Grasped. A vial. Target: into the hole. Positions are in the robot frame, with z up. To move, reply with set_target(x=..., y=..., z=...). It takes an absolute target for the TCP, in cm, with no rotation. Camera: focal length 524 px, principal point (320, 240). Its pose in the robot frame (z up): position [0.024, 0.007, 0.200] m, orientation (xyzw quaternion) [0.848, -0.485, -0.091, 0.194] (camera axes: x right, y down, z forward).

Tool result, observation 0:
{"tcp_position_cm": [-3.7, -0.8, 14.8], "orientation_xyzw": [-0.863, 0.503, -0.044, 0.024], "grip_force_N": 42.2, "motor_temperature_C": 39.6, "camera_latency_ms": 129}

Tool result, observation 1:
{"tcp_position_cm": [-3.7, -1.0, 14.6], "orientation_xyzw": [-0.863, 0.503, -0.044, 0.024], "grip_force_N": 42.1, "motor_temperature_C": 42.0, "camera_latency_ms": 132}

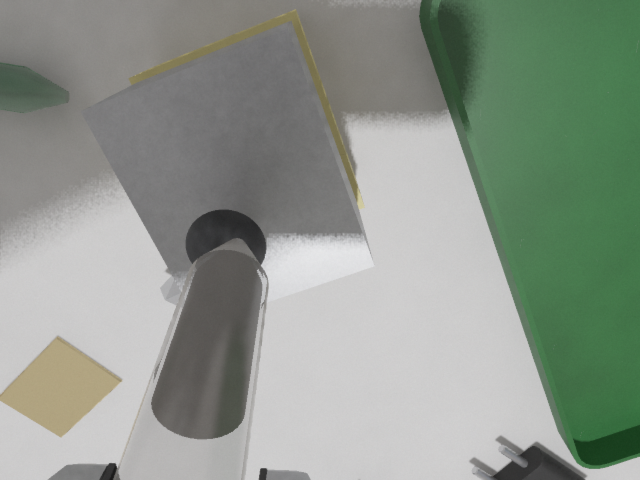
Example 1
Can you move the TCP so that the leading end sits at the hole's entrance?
set_target(x=-4.2, y=-0.8, z=13.9)
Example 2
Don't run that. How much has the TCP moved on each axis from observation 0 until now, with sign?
[0.0, -0.2, -0.2]
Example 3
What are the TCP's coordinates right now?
[-3.7, -1.0, 14.6]
